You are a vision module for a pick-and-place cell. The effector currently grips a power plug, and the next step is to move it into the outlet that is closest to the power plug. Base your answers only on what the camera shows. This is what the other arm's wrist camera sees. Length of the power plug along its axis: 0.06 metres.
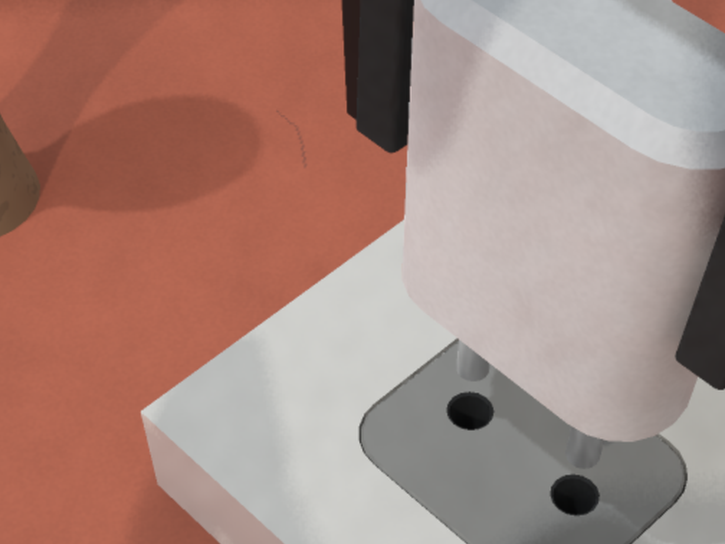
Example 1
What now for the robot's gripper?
It's lined up and straight, so slide it straight in.
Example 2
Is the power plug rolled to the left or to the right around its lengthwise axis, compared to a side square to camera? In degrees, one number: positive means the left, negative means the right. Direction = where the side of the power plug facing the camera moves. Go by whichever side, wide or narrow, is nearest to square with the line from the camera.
34
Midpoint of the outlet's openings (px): (521, 452)
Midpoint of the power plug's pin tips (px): (526, 412)
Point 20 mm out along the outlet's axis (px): (539, 359)
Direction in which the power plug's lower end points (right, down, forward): [0.00, 0.52, 0.86]
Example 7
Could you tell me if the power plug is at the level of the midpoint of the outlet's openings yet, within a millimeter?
No
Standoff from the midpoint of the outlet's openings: 9.0 mm
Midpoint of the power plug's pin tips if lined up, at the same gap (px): (529, 412)
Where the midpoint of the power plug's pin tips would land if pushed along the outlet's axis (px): (518, 452)
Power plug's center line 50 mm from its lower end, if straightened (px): (583, 107)
